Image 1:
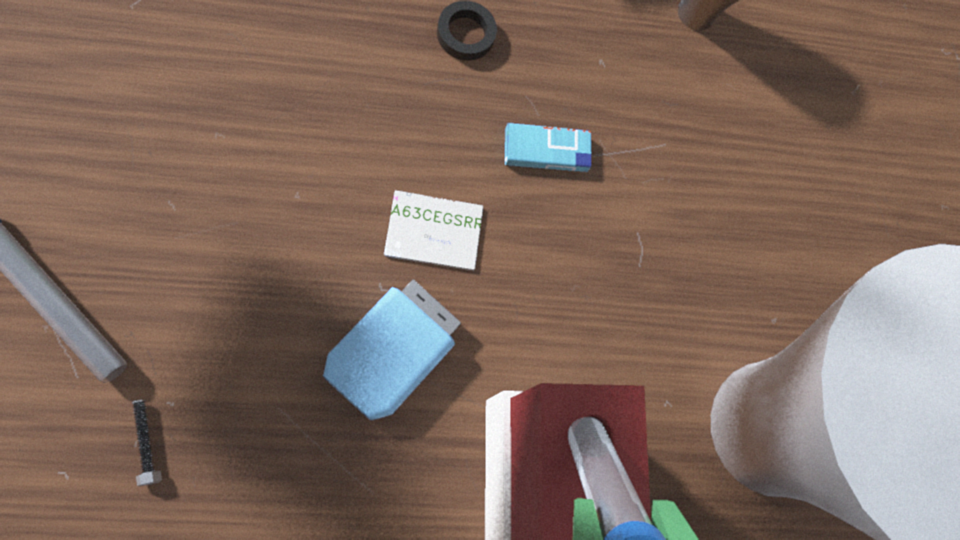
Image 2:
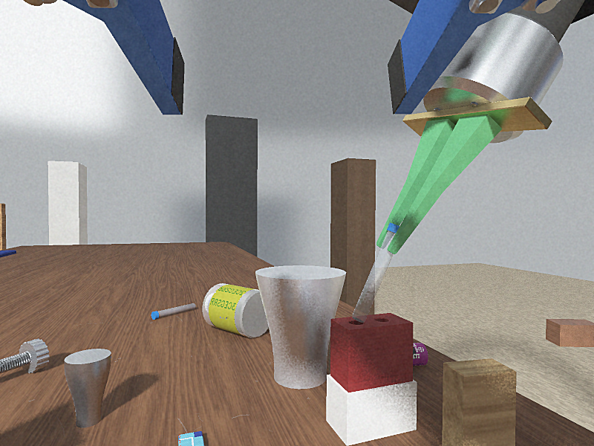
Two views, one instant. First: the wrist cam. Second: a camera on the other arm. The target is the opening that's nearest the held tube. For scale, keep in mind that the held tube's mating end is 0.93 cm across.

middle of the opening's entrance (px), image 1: (593, 436)
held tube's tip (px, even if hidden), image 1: (586, 434)
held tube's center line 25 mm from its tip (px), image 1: (600, 470)
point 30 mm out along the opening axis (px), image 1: (635, 430)
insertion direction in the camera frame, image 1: [-0.16, 0.25, 0.96]
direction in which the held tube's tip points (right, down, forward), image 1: [0.01, -0.09, 1.00]
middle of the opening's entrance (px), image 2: (356, 322)
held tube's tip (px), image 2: (357, 319)
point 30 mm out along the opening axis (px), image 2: (356, 278)
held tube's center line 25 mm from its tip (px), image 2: (372, 285)
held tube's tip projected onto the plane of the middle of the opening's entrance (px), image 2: (357, 323)
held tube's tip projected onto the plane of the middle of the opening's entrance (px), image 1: (583, 435)
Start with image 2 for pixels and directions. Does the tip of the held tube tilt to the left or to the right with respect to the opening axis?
left
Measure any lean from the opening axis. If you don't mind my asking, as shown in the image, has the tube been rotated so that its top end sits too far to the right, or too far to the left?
Its top end sits 22° too far to the right.
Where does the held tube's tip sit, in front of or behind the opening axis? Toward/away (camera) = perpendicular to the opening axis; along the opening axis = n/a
in front
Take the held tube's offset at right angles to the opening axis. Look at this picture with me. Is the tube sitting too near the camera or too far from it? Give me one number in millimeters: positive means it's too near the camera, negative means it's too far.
+2.5 mm
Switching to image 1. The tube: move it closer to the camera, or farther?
Farther
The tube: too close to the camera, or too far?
Too close
